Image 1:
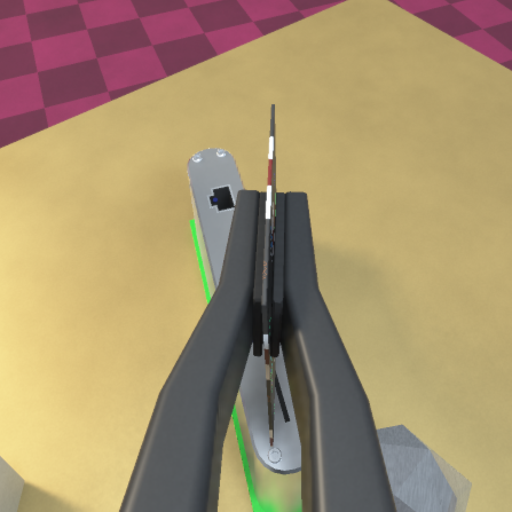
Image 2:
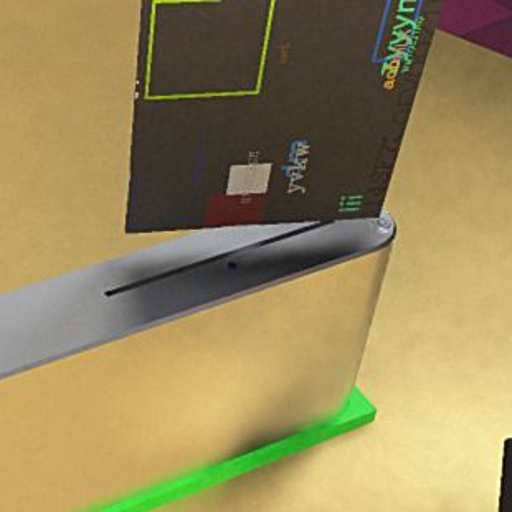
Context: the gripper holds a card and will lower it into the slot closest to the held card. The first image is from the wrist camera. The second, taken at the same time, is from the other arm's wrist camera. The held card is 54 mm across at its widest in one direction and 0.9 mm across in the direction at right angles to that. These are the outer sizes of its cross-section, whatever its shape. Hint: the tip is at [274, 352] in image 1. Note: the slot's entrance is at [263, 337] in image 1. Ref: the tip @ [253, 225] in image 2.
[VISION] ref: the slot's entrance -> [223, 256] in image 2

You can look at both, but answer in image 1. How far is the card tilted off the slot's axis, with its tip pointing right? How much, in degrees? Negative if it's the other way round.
+1

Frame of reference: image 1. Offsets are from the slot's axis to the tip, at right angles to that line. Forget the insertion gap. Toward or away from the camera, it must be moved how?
Away from the camera

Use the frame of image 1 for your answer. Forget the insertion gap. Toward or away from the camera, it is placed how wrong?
Too much toward the camera

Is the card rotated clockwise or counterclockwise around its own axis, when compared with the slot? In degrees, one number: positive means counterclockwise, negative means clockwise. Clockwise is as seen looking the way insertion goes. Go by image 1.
-18

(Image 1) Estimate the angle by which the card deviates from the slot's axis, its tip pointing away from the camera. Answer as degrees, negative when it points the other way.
+1

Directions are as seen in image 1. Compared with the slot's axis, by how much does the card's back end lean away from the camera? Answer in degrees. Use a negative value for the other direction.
-1
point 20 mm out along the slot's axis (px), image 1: [263, 307]
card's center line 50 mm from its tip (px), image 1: [271, 272]
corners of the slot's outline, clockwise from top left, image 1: [242, 270], [246, 269], [289, 418], [284, 420]
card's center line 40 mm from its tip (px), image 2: [287, 44]
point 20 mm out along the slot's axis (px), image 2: [233, 173]
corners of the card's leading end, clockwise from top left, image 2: [131, 231], [371, 216], [372, 218], [131, 234]
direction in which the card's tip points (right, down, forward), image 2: [-0.03, 0.63, 0.78]
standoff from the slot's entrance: 4 mm
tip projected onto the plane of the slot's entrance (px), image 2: [251, 241]
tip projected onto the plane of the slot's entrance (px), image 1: [274, 357]
